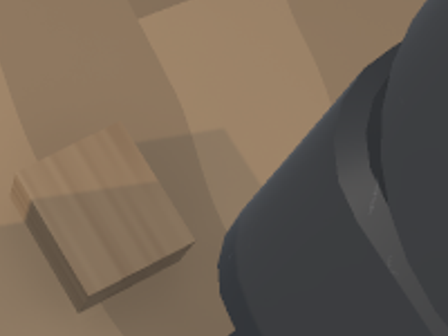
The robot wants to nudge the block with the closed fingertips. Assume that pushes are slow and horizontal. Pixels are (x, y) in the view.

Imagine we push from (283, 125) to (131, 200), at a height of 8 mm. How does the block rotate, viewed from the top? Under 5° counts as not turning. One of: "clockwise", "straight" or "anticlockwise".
straight

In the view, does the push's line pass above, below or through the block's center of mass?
Through it

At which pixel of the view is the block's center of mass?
(99, 218)

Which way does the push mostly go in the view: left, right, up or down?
left
